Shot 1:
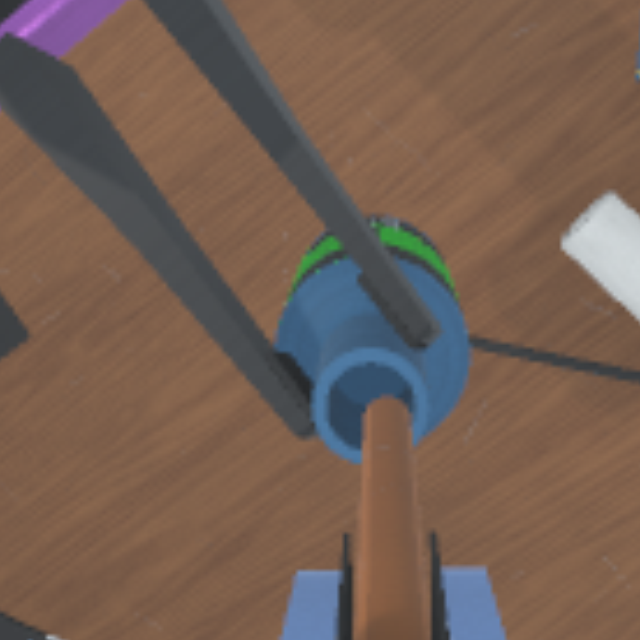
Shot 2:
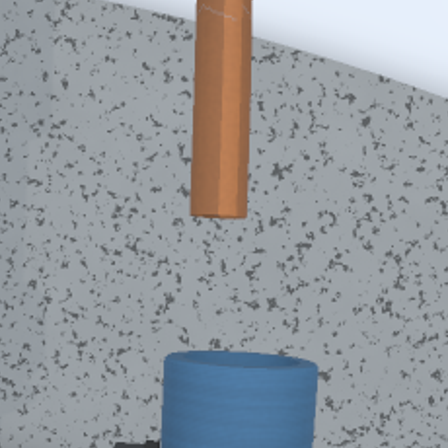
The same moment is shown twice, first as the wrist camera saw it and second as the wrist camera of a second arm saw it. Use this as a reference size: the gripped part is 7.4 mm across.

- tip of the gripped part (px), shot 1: (387, 420)
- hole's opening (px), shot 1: (371, 407)
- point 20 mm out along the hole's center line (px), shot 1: (370, 441)
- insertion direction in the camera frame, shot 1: [0.02, -0.04, 1.00]
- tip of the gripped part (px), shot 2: (218, 216)
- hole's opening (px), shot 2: (241, 358)
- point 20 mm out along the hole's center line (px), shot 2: (248, 206)
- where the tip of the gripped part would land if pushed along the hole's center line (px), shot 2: (211, 357)
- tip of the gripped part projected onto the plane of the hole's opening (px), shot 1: (386, 390)
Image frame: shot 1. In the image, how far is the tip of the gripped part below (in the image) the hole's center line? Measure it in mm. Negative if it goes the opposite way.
-3
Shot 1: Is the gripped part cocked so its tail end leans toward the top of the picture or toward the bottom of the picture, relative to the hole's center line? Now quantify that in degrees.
0°
